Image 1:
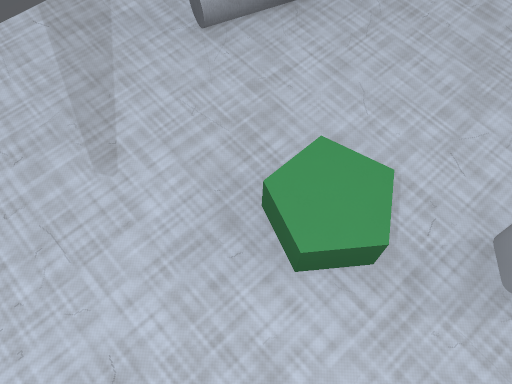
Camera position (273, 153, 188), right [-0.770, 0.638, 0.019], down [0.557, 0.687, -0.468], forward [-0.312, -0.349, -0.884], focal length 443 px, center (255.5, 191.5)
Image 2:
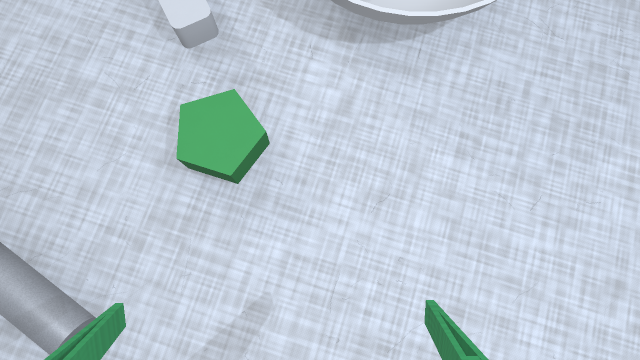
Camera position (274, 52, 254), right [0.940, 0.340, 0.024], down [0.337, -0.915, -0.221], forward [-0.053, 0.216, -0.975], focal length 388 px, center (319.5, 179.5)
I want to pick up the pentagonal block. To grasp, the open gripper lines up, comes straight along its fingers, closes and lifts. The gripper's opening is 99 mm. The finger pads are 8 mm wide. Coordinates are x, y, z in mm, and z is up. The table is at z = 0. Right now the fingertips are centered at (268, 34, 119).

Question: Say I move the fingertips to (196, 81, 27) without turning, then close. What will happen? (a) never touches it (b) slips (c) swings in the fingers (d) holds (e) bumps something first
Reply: a

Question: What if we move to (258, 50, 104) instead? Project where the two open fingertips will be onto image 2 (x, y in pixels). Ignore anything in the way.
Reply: (137, 257) and (400, 255)

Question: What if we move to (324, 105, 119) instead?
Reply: (356, 175) and (627, 174)

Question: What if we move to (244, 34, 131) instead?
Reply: (32, 290) and (360, 287)

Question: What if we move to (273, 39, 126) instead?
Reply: (135, 309) and (451, 305)

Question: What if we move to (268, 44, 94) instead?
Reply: (165, 283) and (413, 281)

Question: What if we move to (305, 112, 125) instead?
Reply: (313, 134) and (591, 134)
